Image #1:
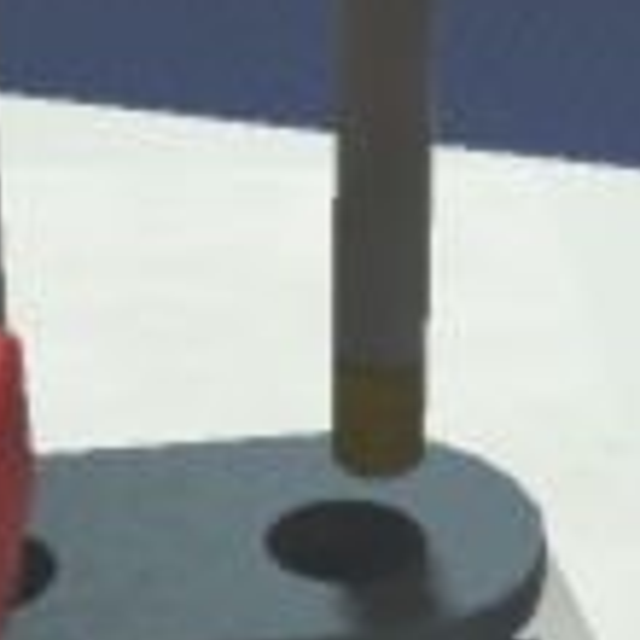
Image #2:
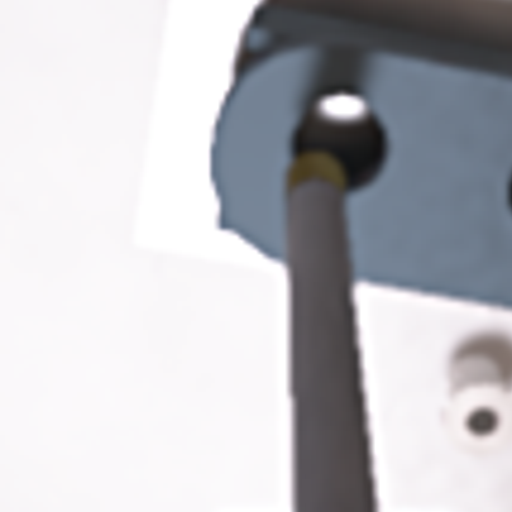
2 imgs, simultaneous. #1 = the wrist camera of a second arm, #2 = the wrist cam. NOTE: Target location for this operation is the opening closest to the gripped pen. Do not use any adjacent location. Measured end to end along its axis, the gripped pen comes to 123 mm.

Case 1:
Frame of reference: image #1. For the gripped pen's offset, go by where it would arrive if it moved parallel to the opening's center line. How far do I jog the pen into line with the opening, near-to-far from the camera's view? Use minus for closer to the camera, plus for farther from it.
-4 mm
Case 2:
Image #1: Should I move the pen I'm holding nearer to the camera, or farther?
I should move it nearer.
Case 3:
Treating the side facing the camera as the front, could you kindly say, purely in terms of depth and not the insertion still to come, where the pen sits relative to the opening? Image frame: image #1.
Behind it
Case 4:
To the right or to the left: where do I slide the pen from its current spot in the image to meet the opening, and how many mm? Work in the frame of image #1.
To the left, 3 mm
